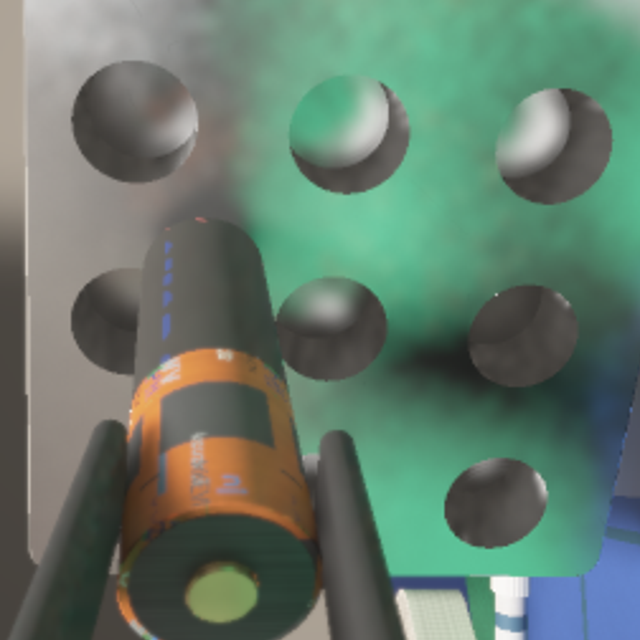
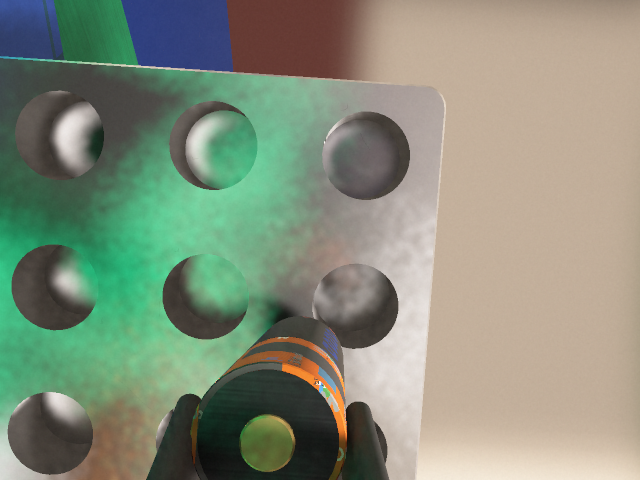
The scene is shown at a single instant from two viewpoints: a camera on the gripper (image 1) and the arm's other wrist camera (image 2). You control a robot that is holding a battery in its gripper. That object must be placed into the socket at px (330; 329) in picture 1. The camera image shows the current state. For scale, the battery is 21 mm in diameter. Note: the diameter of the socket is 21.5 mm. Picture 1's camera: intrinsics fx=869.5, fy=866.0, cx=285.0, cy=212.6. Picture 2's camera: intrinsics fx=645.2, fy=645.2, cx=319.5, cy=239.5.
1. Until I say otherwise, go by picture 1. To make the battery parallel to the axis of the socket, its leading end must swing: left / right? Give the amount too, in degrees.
1 deg right
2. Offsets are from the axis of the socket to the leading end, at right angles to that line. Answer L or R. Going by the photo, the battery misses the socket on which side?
L
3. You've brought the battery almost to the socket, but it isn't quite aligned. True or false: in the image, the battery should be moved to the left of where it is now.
False
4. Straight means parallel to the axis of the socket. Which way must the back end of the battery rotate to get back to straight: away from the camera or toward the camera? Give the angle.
Toward the camera, 7°
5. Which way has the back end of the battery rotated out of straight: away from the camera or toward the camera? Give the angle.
Away from the camera, 7°
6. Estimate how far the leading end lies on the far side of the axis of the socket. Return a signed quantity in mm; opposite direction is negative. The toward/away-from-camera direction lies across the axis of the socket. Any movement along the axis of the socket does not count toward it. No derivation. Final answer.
-18
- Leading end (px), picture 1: (203, 271)
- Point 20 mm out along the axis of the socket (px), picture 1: (346, 379)
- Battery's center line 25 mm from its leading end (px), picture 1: (208, 348)
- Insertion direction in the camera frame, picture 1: [-0.08, -0.29, 0.96]
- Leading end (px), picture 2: (299, 359)
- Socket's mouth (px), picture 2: (205, 297)
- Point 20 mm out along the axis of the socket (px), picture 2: (190, 312)
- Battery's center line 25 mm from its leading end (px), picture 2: (292, 378)
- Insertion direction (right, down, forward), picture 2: [-0.01, -0.08, 1.00]
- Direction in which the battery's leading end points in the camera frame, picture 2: [0.03, 0.03, 1.00]
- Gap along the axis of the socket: 6 mm
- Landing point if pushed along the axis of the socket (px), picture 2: (300, 353)
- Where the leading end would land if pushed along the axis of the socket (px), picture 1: (203, 260)
